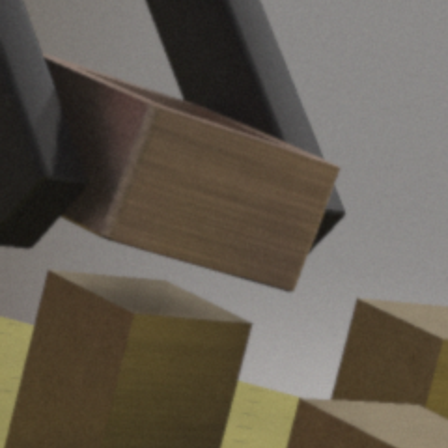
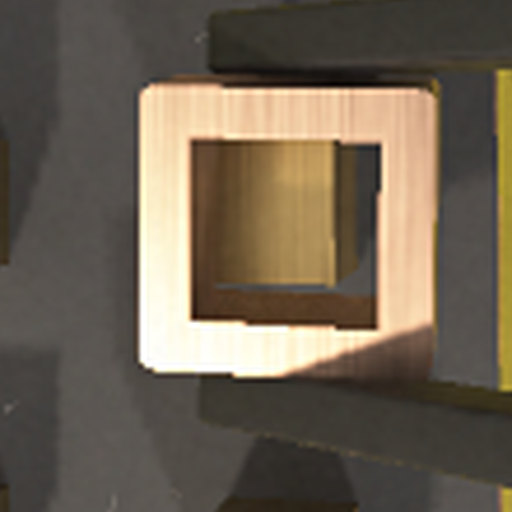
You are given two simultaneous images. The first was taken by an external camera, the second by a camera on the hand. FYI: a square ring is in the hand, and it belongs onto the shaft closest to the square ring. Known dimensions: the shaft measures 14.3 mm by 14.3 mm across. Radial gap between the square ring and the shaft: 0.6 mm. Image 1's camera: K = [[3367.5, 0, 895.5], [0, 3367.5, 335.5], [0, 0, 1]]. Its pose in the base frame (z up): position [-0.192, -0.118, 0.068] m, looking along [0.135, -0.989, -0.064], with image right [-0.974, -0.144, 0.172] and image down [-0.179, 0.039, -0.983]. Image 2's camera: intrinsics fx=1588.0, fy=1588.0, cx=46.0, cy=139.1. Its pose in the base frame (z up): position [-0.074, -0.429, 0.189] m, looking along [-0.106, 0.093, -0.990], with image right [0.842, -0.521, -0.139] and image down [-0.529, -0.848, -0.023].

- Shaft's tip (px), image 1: (150, 296)
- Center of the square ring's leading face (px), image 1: (133, 233)
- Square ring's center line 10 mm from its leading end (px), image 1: (169, 137)
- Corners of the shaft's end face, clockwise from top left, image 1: (47, 269), (166, 280), (252, 323), (134, 313)
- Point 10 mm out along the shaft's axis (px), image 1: (175, 197)
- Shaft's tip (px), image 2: (256, 207)
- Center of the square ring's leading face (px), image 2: (301, 207)
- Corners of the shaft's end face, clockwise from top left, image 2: (181, 132), (333, 130), (334, 285), (182, 282)
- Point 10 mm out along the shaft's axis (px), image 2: (240, 210)
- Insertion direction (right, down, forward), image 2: [0.27, 0.02, 0.96]
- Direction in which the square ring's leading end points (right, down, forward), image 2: [0.27, -0.12, 0.96]
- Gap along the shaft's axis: 5.0 mm
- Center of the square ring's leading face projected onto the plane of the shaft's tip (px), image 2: (307, 206)
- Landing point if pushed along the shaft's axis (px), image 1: (121, 282)
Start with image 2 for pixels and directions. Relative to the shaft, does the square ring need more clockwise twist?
No.
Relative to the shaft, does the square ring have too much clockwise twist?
Yes.
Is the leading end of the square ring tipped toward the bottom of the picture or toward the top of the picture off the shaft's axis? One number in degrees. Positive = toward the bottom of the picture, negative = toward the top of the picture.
-8
